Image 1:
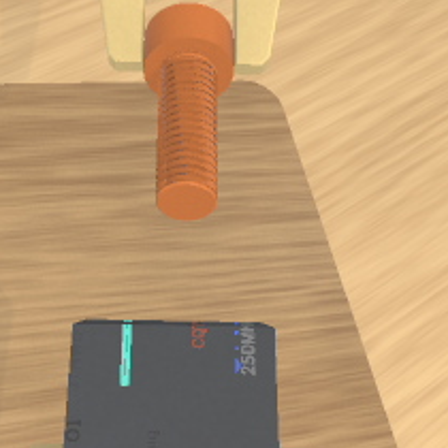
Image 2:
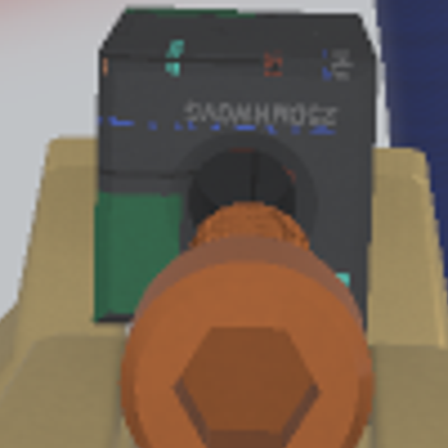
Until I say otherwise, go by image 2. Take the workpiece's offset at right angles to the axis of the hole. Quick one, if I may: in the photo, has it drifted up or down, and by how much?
Up, 1.4 mm

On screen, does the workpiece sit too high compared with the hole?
Yes

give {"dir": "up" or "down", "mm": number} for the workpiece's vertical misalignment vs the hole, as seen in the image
{"dir": "up", "mm": 1.4}

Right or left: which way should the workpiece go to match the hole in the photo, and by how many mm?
Left, 0.9 mm

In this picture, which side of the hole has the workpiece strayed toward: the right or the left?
It has strayed toward the right.

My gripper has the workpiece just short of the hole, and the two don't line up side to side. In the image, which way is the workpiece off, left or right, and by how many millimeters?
Right, 0.9 mm

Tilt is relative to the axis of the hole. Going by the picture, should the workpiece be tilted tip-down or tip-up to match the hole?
tip-up

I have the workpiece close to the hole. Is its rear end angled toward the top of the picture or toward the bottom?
Top
